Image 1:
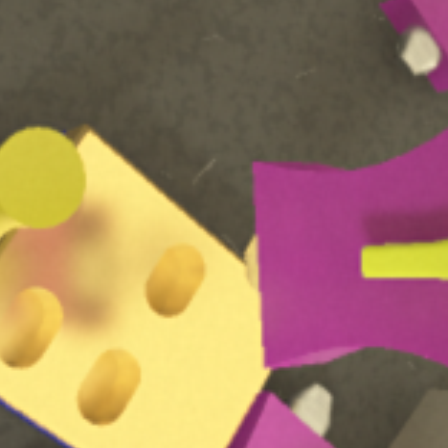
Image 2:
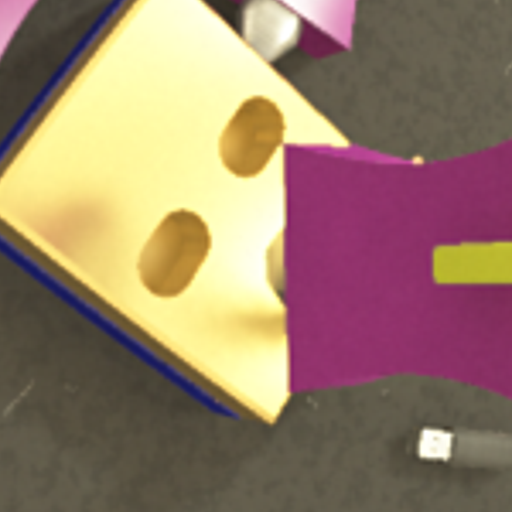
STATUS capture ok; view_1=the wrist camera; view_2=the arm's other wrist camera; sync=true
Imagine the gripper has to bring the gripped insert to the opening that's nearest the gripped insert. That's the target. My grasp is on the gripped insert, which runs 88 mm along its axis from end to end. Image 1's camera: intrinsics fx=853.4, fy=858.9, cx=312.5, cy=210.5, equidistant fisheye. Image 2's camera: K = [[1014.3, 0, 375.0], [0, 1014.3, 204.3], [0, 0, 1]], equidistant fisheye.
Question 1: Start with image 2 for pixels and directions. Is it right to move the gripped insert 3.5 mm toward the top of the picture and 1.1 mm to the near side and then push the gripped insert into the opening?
No. Tilt the gripped insert's rear end 2° to the near side, pivoting on its tip. Twist it 38° clockwise, as seen from its rear end. Then make that move, and guide it straight in.
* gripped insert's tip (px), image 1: [256, 266]
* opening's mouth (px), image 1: [175, 280]
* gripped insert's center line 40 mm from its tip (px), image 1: [356, 258]
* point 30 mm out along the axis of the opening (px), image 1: [229, 280]
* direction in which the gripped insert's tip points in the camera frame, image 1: [-0.56, 0.09, 0.82]
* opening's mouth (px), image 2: [175, 253]
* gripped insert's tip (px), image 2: [276, 265]
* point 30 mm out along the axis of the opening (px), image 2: [235, 250]
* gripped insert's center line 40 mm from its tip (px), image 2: [409, 267]
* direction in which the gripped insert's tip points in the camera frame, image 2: [-0.63, 0.04, 0.78]
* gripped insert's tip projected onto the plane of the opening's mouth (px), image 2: [179, 268]
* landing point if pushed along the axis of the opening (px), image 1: [171, 267]
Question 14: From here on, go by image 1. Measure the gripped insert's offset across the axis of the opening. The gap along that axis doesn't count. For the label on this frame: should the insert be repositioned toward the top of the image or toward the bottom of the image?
Bottom
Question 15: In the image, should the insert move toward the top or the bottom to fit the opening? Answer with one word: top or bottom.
bottom
